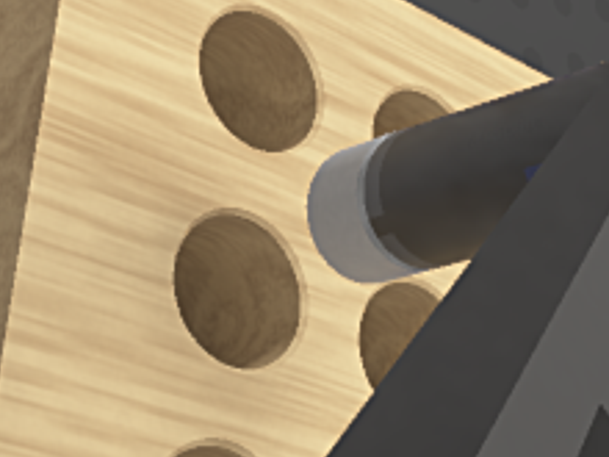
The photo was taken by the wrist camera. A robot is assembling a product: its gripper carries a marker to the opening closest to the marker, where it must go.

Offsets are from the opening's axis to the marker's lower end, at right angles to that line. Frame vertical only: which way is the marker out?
Toward the top
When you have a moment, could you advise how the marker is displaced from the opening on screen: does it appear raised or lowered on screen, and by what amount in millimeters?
Raised, 2.2 mm
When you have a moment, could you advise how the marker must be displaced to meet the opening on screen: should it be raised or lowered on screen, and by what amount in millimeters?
Lowered, 2.2 mm
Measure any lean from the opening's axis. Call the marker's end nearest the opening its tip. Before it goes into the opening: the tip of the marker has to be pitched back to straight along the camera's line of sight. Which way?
Toward the lens
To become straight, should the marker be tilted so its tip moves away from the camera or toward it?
It should be tilted so its tip moves toward the camera.
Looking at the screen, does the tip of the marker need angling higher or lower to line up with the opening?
Lower
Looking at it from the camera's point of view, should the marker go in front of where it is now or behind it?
behind
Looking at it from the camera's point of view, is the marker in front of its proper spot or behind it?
front
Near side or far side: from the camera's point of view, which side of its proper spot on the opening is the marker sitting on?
Near side
